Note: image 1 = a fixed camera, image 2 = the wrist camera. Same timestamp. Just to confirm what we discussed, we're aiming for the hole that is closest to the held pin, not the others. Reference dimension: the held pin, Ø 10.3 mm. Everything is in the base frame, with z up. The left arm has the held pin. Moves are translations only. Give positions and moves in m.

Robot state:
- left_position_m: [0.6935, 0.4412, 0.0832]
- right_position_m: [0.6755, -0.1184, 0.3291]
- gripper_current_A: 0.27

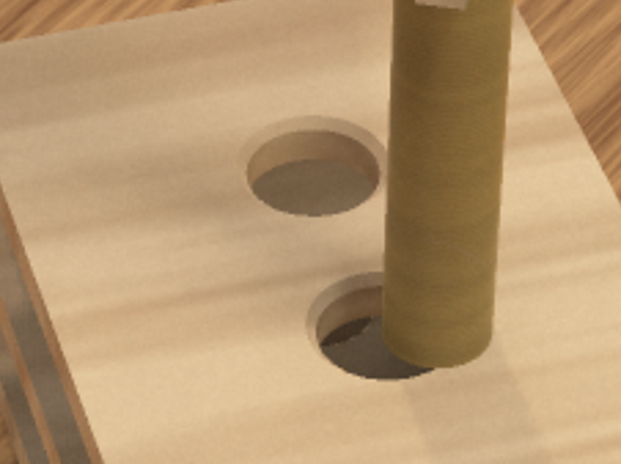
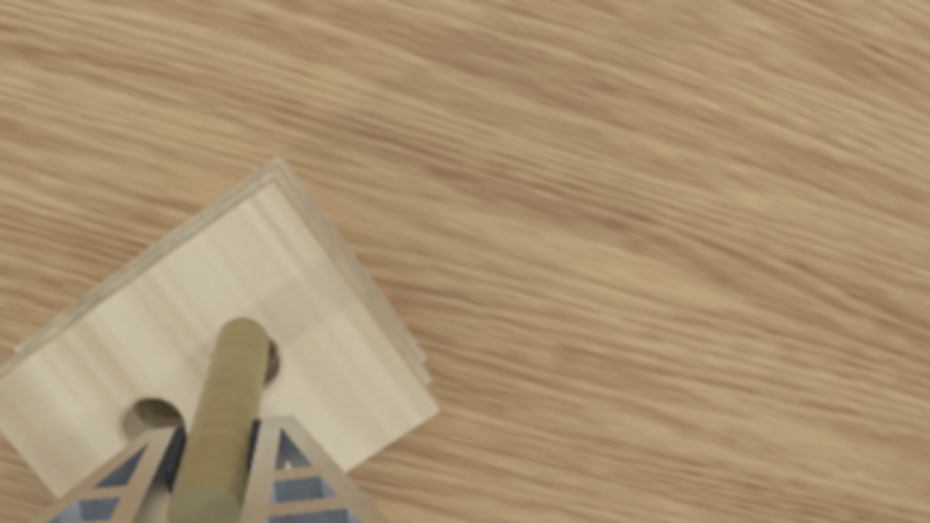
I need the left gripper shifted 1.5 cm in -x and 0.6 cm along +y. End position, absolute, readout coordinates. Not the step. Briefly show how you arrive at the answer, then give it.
Now at [0.6935, 0.4412, 0.0832]
Move by [-0.0150, 0.0060, 0.0000]
x: 0.6935 - 0.0150 = 0.6785
y: 0.4412 + 0.0060 = 0.4472
z: 0.0832 + 0.0000 = 0.0832
Final answer: [0.6785, 0.4472, 0.0832]
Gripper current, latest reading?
0.27 A
